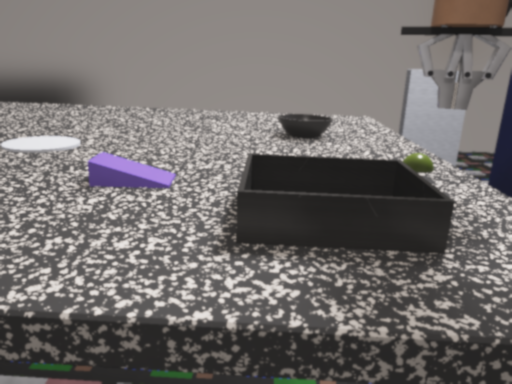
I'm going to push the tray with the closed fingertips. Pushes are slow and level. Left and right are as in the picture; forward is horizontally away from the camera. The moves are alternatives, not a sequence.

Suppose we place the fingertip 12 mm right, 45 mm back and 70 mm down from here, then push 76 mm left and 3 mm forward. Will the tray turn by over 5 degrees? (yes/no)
no

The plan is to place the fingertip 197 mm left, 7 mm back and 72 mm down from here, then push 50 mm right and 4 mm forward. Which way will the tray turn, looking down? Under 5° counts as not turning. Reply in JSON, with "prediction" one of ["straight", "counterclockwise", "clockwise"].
{"prediction": "clockwise"}

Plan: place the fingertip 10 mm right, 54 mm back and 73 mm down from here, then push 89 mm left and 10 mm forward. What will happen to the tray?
It slides along with almost no turn.
